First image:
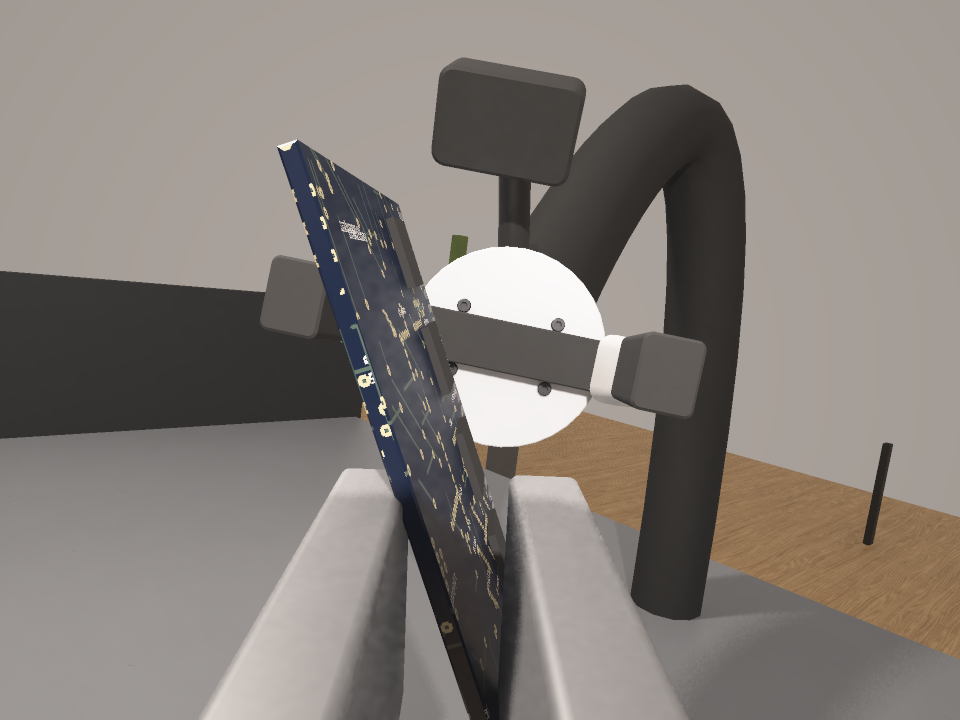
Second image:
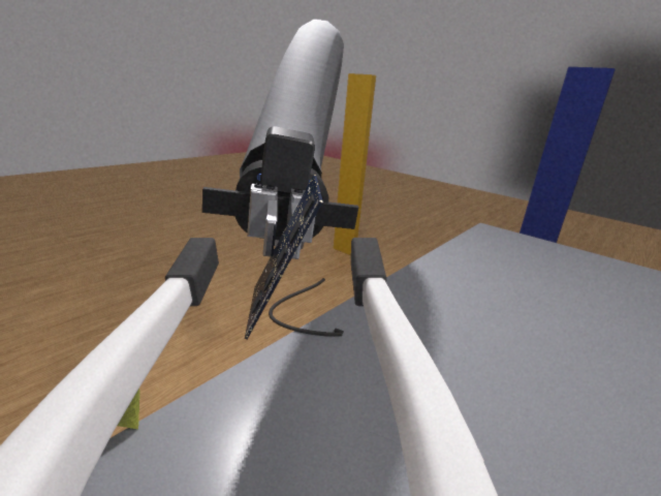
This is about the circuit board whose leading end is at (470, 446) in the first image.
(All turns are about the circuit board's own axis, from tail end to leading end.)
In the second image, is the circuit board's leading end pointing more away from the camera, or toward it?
toward

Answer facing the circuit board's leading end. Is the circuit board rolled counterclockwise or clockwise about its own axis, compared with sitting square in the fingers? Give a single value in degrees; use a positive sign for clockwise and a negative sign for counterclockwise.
20

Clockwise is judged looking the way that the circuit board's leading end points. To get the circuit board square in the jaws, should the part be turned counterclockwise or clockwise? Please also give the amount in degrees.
clockwise, 20 degrees

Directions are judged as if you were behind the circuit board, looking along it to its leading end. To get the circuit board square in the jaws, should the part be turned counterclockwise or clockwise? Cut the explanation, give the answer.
clockwise
